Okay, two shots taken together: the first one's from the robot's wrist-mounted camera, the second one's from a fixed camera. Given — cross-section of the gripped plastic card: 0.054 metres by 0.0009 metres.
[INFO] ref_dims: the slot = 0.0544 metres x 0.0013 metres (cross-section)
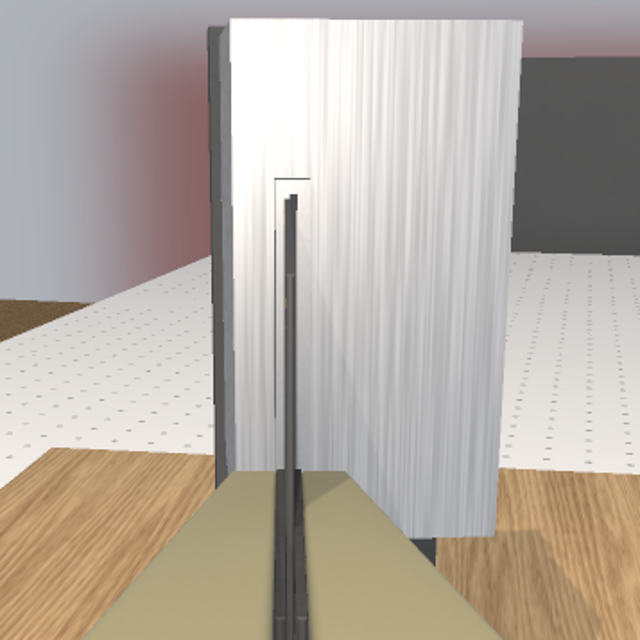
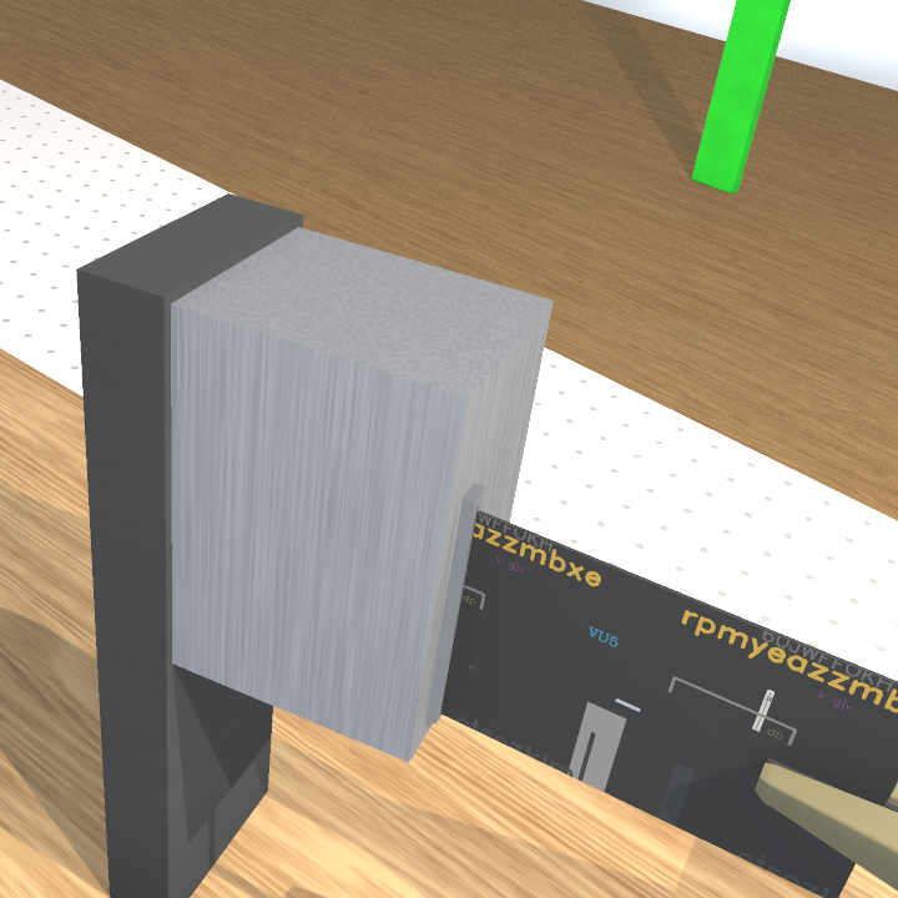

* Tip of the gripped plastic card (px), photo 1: (287, 357)
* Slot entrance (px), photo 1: (293, 353)
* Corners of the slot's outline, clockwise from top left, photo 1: (289, 200), (297, 200), (296, 496), (289, 496)
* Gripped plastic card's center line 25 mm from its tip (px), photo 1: (287, 392)
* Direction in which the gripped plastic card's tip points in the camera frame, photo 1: [0.00, -0.30, 0.95]
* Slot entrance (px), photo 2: (459, 612)
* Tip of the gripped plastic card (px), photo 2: (458, 618)
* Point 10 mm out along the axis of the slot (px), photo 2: (504, 629)
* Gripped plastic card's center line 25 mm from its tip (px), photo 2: (571, 668)
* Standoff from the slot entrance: 0.3 mm
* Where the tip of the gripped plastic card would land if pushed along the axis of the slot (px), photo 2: (457, 617)
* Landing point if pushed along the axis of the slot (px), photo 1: (286, 357)
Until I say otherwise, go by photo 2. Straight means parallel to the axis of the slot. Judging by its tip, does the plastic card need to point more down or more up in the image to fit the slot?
down
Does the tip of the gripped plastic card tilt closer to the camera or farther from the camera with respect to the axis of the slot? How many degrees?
3 degrees farther
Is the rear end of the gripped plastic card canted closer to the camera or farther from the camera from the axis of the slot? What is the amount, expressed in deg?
3 degrees closer
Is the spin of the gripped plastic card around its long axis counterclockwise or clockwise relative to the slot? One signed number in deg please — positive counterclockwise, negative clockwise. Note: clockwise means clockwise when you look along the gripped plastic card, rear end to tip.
0
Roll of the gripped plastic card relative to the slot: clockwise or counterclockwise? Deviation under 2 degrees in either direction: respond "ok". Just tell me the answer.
ok
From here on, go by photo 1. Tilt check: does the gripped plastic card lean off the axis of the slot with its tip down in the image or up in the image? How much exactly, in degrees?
0 degrees
